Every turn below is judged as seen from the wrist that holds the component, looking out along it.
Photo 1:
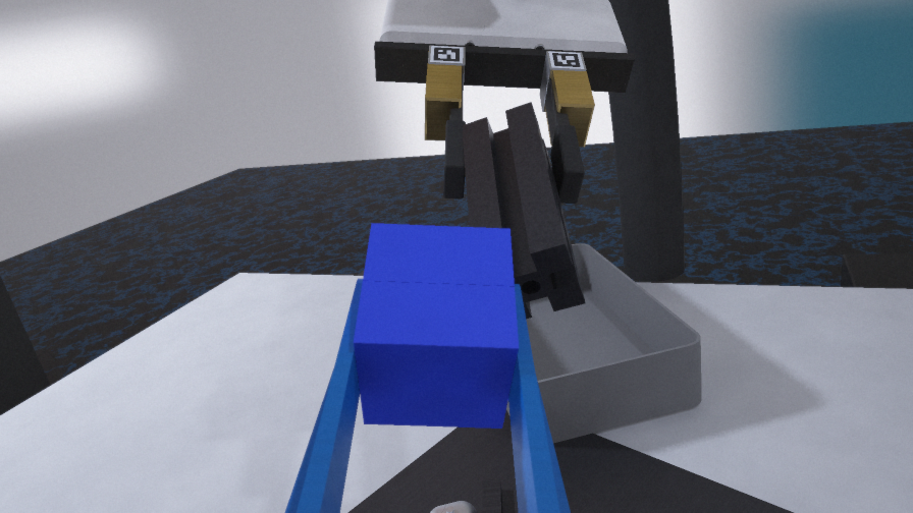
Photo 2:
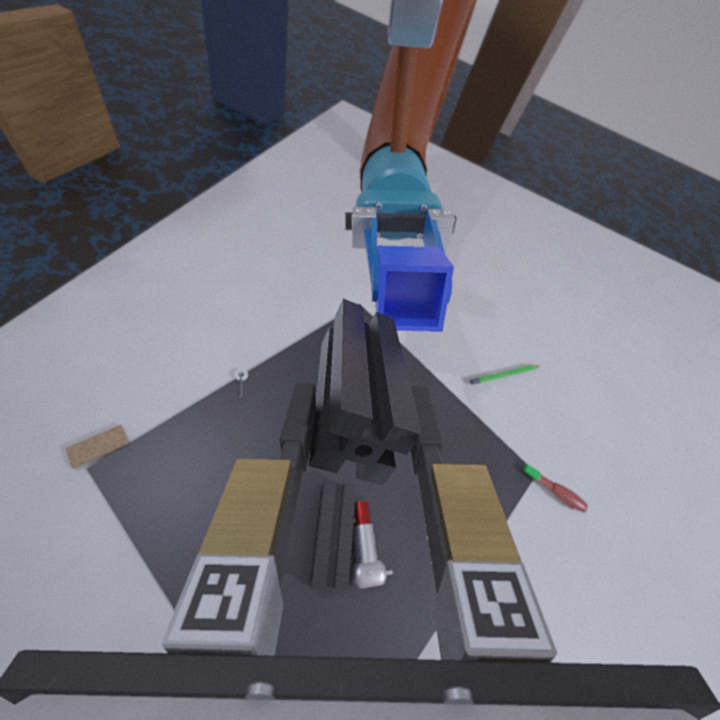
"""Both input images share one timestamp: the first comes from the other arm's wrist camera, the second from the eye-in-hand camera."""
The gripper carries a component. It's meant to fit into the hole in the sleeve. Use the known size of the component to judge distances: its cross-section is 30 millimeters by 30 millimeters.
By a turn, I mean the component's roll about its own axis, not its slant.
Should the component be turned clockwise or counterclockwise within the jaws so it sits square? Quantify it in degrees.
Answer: counterclockwise, 23°
